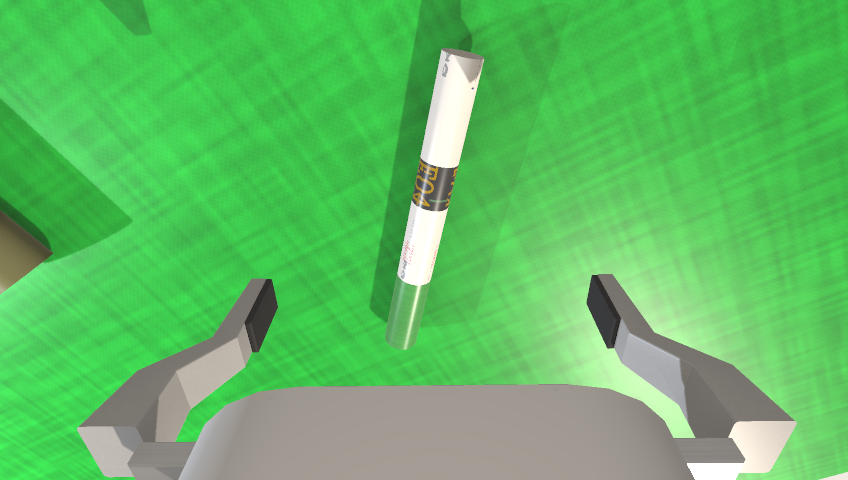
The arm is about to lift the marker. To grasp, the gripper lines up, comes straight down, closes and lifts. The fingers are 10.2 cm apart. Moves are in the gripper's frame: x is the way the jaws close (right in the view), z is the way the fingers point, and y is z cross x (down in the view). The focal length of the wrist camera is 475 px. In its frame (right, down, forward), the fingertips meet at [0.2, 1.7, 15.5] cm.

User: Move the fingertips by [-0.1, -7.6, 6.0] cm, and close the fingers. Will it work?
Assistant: No
